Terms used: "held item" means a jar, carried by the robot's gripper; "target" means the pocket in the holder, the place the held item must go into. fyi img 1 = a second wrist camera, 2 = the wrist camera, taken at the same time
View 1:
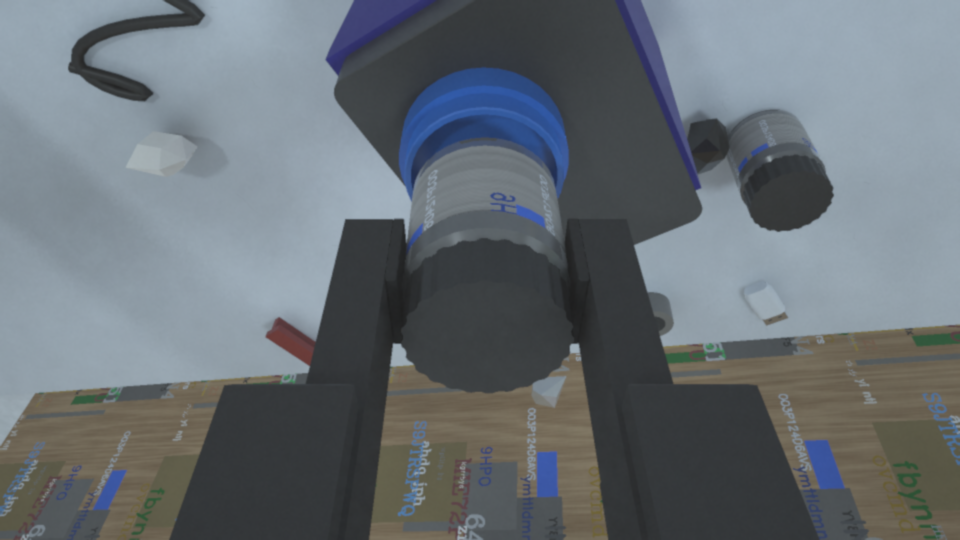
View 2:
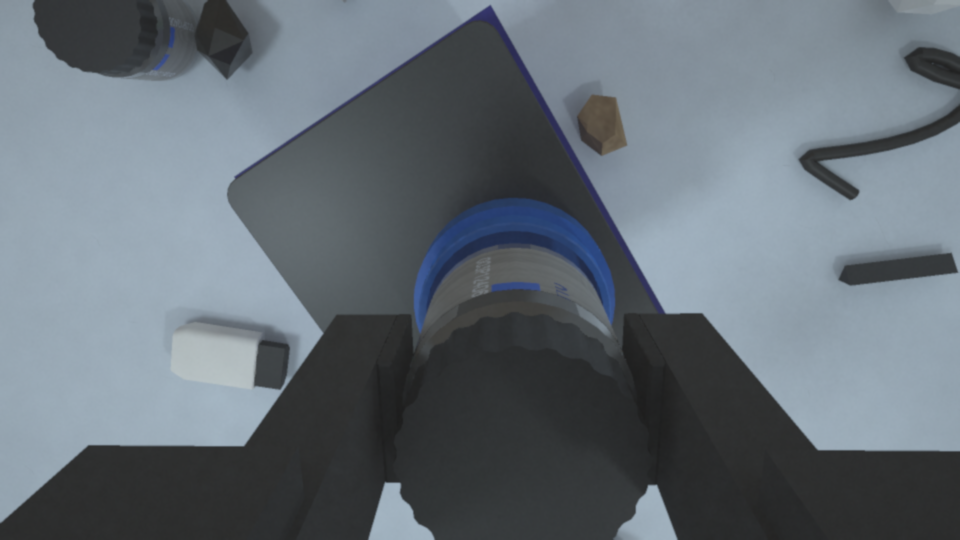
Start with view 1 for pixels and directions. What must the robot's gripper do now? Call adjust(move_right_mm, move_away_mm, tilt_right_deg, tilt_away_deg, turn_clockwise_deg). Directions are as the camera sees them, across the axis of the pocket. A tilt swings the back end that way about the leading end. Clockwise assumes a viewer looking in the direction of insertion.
adjust(0.0, -0.5, 0, 0, 0)
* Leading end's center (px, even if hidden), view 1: (484, 195)
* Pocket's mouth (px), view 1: (484, 180)
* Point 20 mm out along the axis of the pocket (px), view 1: (484, 228)
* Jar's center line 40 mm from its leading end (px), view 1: (486, 306)
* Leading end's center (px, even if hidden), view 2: (514, 325)
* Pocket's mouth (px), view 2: (514, 317)
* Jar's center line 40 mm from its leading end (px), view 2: (519, 425)
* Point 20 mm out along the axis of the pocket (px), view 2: (516, 355)
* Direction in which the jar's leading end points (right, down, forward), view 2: [0.05, -0.29, 0.95]
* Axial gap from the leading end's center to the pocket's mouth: 5.9 mm
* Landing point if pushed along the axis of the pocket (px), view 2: (514, 314)
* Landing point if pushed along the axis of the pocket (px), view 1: (484, 181)
